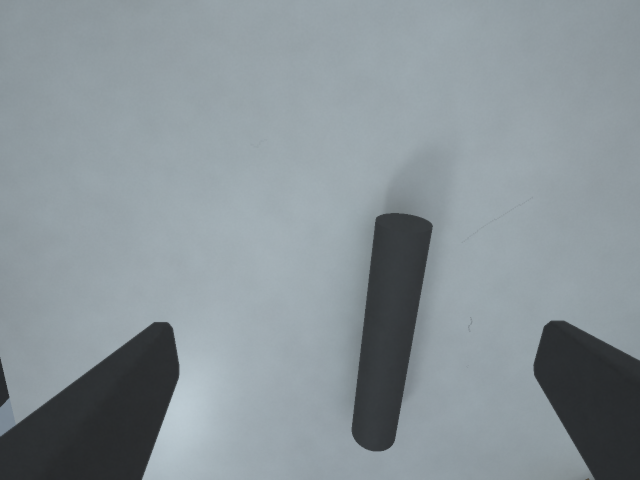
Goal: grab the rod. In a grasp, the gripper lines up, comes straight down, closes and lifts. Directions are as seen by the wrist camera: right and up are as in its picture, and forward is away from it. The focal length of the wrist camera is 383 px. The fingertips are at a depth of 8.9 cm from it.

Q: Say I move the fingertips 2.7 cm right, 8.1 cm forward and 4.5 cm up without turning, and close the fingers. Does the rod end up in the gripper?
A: No

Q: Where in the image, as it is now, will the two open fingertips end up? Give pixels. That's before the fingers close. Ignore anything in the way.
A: (305, 194) and (494, 194)

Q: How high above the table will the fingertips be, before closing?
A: 0.5 cm

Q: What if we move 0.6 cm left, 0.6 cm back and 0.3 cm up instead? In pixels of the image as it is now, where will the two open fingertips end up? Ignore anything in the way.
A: (136, 341) and (525, 340)

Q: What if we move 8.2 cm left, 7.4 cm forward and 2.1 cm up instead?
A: (46, 250) and (245, 250)

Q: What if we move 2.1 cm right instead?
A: (266, 348) and (627, 346)

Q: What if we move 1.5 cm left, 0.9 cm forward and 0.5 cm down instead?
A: (130, 359) and (460, 357)
